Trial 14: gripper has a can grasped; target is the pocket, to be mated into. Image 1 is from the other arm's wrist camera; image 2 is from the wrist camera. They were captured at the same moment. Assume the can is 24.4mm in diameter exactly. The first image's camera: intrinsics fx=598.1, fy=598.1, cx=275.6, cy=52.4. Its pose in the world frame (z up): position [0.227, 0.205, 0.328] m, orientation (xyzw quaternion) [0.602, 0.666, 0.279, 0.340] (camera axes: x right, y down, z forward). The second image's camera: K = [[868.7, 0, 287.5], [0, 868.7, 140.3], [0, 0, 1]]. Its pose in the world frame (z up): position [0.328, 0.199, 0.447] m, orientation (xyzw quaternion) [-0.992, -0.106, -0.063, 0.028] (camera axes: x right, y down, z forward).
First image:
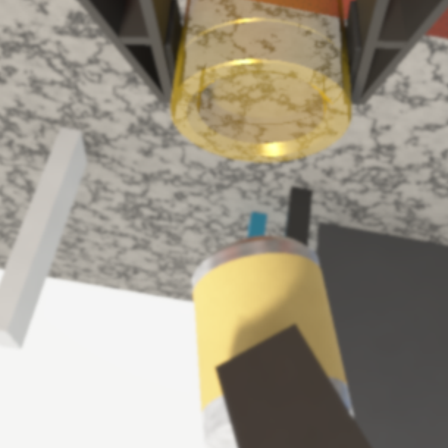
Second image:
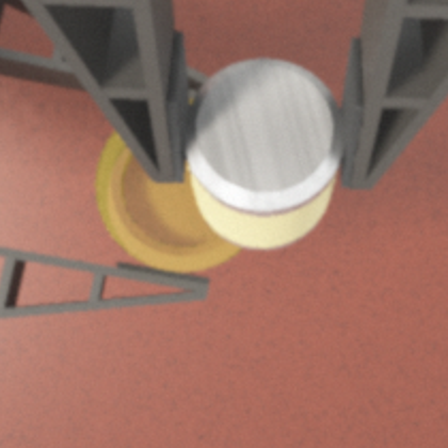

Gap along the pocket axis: 24 mm
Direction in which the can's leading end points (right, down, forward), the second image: [-0.04, 0.34, 0.94]
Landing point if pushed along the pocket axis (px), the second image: (252, 198)
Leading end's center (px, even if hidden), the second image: (262, 187)
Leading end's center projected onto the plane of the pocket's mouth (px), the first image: (258, 154)
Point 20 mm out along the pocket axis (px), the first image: (258, 210)
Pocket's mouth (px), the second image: (184, 183)
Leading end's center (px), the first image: (254, 263)
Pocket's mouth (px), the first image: (261, 118)
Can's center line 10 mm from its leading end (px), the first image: (262, 314)

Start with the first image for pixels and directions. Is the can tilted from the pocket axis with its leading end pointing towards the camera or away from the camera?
Away

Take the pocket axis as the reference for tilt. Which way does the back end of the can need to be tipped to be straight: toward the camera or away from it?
The back end needs to be tipped away from the camera.

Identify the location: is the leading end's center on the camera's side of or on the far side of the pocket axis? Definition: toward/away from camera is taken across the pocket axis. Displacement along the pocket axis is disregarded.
Far side

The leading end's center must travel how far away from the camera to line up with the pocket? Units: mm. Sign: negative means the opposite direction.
-15
